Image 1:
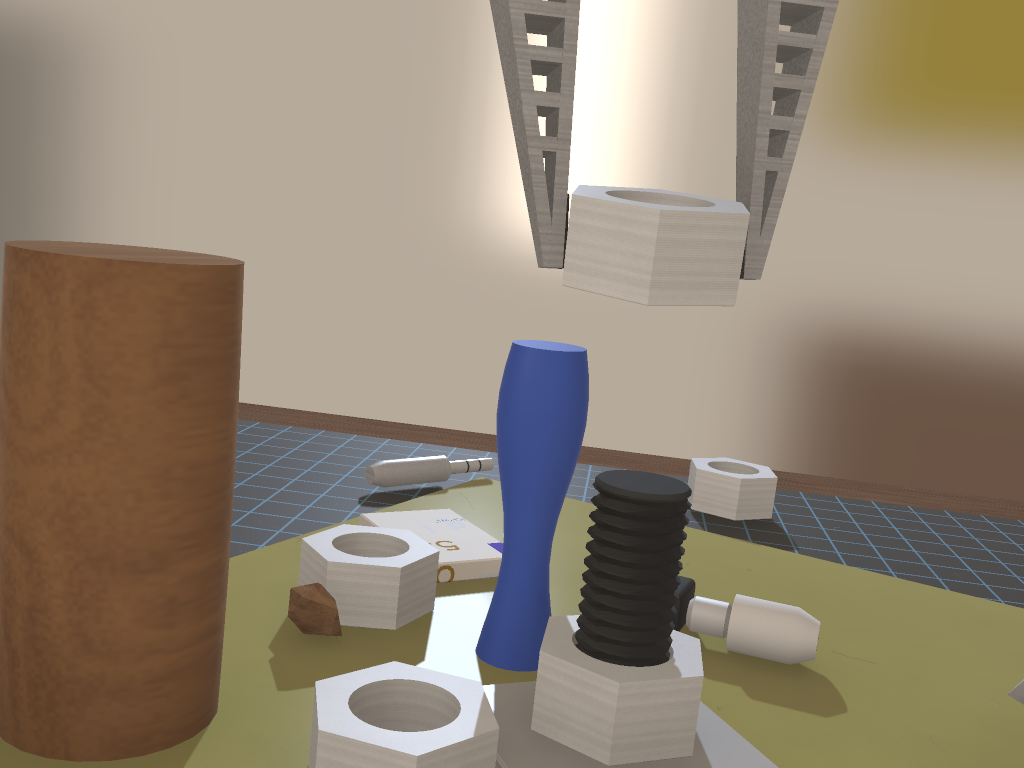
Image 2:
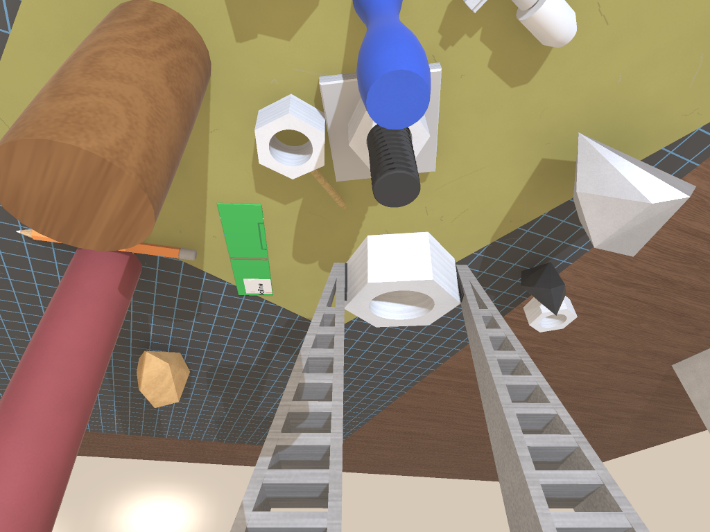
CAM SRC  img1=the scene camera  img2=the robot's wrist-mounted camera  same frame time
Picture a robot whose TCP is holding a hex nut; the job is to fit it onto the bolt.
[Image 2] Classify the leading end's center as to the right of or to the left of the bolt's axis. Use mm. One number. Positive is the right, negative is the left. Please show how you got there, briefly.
Leading end at x=398, y=260, bolt at x=396, y=190
Gap along the axis ≈ 45.9 mm
Pushed straight on, it lands at x=388, y=187
Its miss has a component of 7.3 px to the left
Scale that way ≈ 2.1 px/mm
Offset = 7.3 / 2.1 = 3.5 mm
Answer: -3.5

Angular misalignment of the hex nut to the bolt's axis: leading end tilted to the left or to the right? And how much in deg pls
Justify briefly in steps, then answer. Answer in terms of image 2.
Leading end at x=398, y=260
20 mm back along its center line: x=401, y=305
If it were straight, that would be at x=404, y=301
The difference has a component of 3.6 px to the left
At about 2.65 px/mm, that's 3.6 / 2.65 = 1.4 mm
Its tail end leans asin(1.4 / 20) = 4° that way, so its leading end points to the right
Answer: right, 4°

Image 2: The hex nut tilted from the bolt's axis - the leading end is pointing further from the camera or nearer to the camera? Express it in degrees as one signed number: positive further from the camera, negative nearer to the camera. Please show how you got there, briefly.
Leading end at x=398, y=260
20 mm back along its center line: x=401, y=305
If it were straight, that would be at x=404, y=301
The difference has a component of 3.3 px further from the camera
At about 1.45 px/mm, that's 3.3 / 1.45 = 2.3 mm
Its tail end leans asin(2.3 / 20) = 7° that way, so its leading end points nearer to the camera
Answer: -7

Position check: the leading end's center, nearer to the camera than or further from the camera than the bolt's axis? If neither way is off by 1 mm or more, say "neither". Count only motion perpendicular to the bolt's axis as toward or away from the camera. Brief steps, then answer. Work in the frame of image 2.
Image 2: leading end at x=398, y=260, bolt at x=396, y=190
Image 1: leading end at x=648, y=287, bolt at x=643, y=481
Let g be the gap along the axis, d the offset away from image 2's camera, and s the offset to the right in image 2
s ≈ -3.5 mm
In image 2 it looks 28.0 mm out along the axis: 0.66 g + 0.75 d + 0.01 s = 28.0
In image 1 it looks 44.8 mm out along the axis: 0.97 g - 0.19 d + 0.13 s = 44.8
Solving: g = 46.0 mm, d = -3.1 mm
Answer: nearer

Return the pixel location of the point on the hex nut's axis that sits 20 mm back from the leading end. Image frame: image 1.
x=659, y=200

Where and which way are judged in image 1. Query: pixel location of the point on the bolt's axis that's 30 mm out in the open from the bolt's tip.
x=659, y=357

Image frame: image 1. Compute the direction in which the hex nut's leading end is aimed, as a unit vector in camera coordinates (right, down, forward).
[-0.09, 0.95, 0.29]

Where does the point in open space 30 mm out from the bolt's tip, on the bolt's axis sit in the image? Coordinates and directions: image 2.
x=403, y=236

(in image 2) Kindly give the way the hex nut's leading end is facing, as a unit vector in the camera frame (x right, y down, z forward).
[0.01, -0.85, 0.53]

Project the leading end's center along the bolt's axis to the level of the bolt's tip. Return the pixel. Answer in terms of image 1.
x=624, y=478

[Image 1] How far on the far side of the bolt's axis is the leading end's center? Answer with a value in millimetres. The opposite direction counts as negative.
0.6
